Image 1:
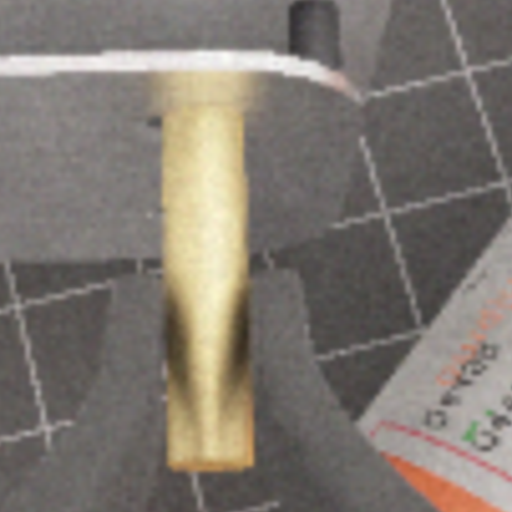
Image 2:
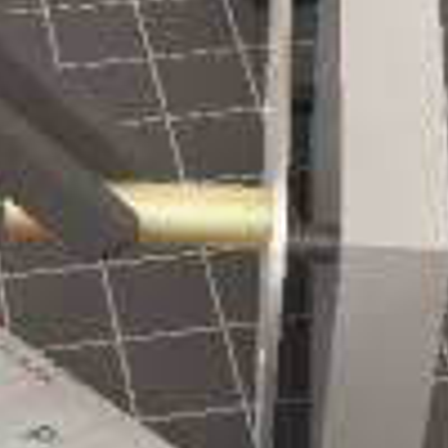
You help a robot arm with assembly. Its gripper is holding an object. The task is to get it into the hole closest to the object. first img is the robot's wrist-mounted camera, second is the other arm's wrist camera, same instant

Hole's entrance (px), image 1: (179, 129)
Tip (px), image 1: (202, 121)
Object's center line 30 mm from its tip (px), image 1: (209, 413)
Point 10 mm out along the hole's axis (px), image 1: (180, 222)
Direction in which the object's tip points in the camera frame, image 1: [-0.02, -0.96, 0.27]
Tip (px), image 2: (269, 218)
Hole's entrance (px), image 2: (270, 219)
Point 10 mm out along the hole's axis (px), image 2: (196, 216)
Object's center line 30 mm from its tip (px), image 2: (46, 208)
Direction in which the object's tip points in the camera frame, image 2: [1.00, 0.05, 0.01]
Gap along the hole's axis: 0 mm
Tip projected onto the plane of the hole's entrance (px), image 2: (270, 218)
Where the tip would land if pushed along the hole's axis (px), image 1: (202, 119)
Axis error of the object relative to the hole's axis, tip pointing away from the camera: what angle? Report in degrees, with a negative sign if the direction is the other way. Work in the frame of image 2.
0.0
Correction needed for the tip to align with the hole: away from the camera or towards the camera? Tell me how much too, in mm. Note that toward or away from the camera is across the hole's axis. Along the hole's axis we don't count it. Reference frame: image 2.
Away, 4 mm
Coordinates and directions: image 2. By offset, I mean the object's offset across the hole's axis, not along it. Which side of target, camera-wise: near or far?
Near.
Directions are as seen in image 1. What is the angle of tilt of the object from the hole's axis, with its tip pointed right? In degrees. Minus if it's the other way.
0.0
